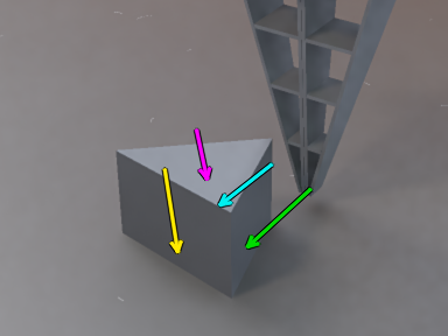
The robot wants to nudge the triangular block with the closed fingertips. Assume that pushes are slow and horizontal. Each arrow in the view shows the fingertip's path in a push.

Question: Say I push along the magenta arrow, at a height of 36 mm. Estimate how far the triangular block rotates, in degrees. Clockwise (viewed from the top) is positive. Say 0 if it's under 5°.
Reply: 0
